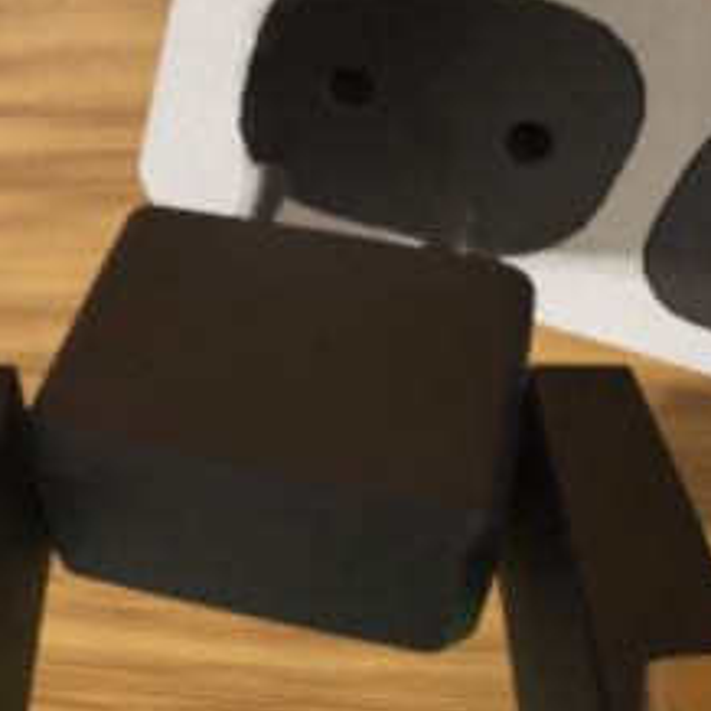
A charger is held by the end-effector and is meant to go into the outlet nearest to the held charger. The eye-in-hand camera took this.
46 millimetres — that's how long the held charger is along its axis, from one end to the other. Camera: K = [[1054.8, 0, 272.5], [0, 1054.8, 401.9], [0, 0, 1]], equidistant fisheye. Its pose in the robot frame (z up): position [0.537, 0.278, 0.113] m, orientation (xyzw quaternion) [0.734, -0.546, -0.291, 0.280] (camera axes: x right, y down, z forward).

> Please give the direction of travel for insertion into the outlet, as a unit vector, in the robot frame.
[0.00, 0.00, -1.00]
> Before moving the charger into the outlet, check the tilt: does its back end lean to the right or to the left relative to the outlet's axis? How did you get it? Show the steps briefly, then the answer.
Leading end at (361, 189)
30 mm back along its center line: (292, 412)
If it were straight, that would be at (339, 403)
The difference has a component of 47.4 px to the left
At about 12.08 px/mm, that's 47.4 / 12.08 = 3.9 mm
Its back end leans asin(3.9 / 30) = 7° that way, so its leading end points to the right
=> Left
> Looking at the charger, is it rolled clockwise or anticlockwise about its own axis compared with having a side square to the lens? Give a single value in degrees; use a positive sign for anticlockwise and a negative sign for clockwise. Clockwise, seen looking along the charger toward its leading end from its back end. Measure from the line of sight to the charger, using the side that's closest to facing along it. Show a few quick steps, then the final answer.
Across its leading end, its midline runs from (252, 173) to (473, 208)
Square to the camera, that would run from (253, 157) to (469, 224)
So it's rolled about 11° anticlockwise
=> 11
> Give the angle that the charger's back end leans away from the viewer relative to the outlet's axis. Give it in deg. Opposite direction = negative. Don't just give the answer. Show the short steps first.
If it were straight, the charger would be seen about 36° from end-on
It's seen about 40° from end-on
Its back end leans 40 - 36 = 4° away from the viewer, so its leading end points toward the viewer
=> 4
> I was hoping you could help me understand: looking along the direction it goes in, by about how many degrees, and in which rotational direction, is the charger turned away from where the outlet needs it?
14° counterclockwise
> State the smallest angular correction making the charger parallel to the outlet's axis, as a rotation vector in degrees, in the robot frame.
[6, 5, 0]
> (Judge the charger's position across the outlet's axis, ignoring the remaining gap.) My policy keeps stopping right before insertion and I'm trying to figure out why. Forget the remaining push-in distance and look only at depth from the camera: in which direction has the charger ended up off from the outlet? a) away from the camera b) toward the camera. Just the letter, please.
a
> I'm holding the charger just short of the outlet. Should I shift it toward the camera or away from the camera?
I should shift it toward the camera.
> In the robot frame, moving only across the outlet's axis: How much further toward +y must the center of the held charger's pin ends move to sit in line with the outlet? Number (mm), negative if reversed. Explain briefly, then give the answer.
Move to the right ≈ 7.8 mm, along [0.27, -0.96, 0.00]
Move away from the viewer ≈ -7.0 mm, along [-0.96, -0.27, 0.00]
y: 7.8 × -0.96 + -7.0 × -0.27 = -5.6 mm
=> -5.6
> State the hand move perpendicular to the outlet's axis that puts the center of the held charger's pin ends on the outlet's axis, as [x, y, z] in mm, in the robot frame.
[8.8, -5.6, 0.0]
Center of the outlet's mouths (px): (441, 117)
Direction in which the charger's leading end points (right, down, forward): [0.25, -0.75, 0.61]
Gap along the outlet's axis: 3.8 mm
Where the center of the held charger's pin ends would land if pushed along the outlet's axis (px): (363, 169)
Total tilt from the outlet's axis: 8°
